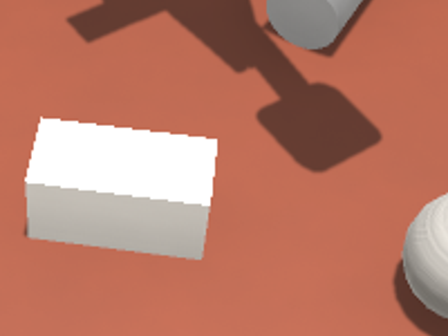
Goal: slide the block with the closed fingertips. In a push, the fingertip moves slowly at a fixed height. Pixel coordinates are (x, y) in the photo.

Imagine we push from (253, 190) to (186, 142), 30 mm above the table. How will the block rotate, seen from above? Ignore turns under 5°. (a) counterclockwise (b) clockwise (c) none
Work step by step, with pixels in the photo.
In the photo, it goes mostly left.
The center of mass is at (121, 189). Projected to the push's height, it's at (122, 173).
The push's line passes above the center of mass.
Pushing left, above the center of mass, turns it counterclockwise.
Answer: a
